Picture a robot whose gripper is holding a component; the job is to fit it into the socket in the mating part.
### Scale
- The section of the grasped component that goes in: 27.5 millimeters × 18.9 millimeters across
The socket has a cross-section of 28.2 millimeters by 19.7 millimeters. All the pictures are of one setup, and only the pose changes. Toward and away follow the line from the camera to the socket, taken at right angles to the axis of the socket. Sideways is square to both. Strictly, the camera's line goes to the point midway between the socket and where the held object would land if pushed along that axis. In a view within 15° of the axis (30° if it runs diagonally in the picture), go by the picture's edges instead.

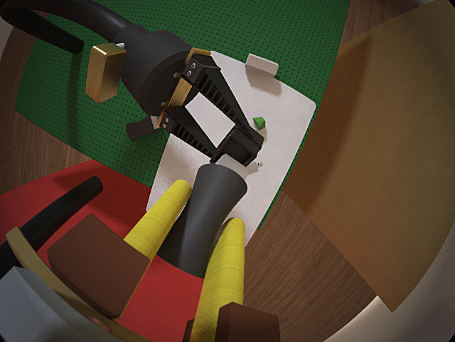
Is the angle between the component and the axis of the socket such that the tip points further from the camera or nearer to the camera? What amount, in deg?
19° nearer

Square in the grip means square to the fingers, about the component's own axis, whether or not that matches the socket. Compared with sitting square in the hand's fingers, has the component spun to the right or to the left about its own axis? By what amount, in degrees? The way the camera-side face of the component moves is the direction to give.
1° right

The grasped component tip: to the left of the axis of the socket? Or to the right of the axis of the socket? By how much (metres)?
0.0013 m right

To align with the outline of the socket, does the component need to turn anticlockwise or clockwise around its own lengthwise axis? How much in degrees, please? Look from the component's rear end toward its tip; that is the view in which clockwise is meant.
1° clockwise
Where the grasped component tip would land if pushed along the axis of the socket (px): [236, 153]
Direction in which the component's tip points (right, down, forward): [0.42, -0.77, 0.48]

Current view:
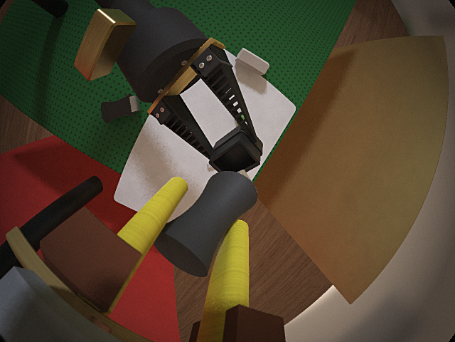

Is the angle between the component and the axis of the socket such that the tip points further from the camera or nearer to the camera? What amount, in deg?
4° further

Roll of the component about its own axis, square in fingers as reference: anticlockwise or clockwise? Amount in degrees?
16° clockwise

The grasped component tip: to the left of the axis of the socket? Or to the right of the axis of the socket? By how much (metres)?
0.0068 m right

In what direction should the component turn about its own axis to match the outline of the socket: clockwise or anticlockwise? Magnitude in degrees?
1° anticlockwise
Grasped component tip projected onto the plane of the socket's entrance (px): [240, 170]
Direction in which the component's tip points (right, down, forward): [0.49, -0.47, 0.74]

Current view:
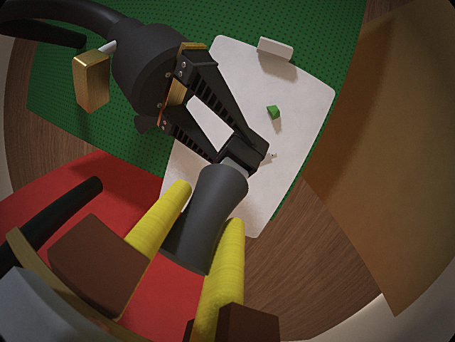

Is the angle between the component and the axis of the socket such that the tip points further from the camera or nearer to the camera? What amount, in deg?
0°

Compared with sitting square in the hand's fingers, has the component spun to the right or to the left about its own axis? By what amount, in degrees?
0°

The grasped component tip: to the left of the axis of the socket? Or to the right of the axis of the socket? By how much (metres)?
0.0000 m

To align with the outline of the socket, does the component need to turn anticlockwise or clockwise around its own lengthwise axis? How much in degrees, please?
0°
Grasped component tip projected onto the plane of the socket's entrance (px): [230, 170]
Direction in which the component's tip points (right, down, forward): [0.40, -0.67, 0.62]

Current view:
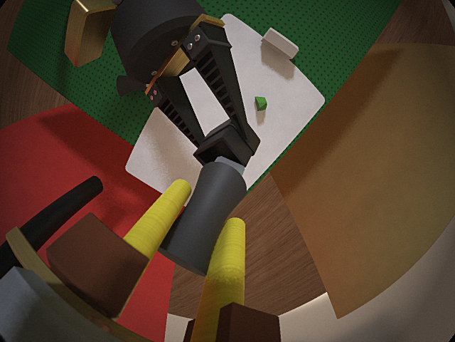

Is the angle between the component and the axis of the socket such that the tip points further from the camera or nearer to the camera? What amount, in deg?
0°

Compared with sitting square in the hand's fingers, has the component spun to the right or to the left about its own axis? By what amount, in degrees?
19° left

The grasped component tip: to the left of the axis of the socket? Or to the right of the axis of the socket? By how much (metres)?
0.0113 m right

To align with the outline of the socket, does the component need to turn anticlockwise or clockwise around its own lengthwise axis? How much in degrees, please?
37° clockwise
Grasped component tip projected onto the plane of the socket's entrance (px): [229, 172]
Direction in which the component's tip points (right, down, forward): [0.40, -0.67, 0.62]

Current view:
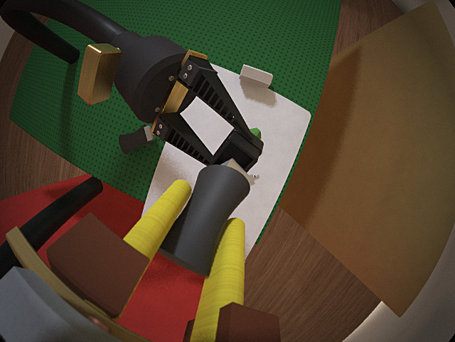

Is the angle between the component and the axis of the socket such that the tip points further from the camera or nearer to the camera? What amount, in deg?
15° nearer

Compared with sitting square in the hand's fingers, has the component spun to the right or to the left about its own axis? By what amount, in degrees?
13° right

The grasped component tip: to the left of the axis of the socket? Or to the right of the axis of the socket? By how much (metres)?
0.0017 m right

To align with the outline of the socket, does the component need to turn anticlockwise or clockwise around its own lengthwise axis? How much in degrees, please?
13° anticlockwise
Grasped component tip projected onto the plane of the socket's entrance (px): [231, 167]
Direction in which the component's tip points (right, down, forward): [0.40, -0.67, 0.62]

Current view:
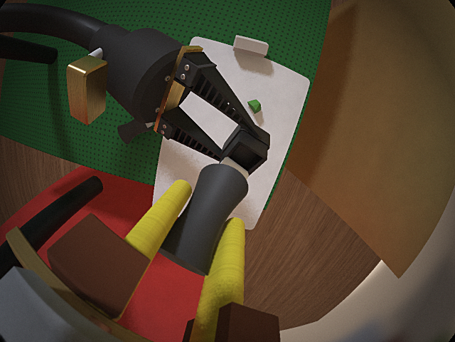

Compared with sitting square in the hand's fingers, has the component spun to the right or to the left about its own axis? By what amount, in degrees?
1° left

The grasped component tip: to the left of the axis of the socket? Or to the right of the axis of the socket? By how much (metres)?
0.0068 m left

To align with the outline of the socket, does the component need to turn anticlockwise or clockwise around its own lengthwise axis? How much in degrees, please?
1° clockwise
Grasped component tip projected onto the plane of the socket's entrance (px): [233, 158]
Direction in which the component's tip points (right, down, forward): [0.40, -0.67, 0.62]

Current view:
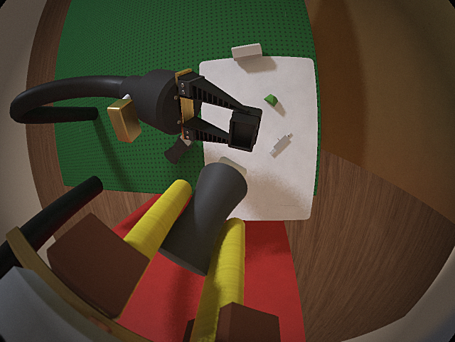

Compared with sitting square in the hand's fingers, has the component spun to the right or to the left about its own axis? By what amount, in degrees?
10° left

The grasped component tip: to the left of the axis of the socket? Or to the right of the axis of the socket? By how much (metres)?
0.0007 m right

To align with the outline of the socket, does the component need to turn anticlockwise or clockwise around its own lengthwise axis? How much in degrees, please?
16° anticlockwise
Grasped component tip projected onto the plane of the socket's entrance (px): [244, 130]
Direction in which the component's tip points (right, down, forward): [0.40, -0.67, 0.62]

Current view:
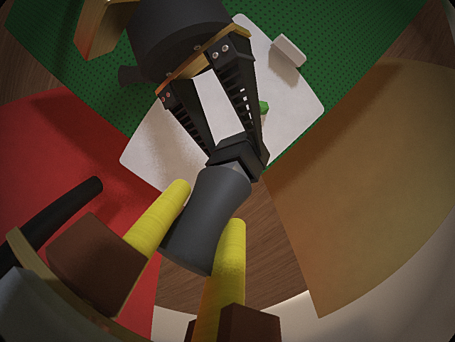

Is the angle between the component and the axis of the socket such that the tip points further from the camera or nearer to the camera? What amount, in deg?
1° further

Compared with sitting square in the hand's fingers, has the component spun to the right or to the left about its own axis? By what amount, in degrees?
24° right

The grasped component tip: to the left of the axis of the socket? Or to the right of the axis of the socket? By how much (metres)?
0.0002 m left

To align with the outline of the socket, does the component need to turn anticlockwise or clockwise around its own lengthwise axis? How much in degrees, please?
0°
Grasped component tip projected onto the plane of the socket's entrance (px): [230, 172]
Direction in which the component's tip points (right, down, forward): [0.40, -0.66, 0.63]
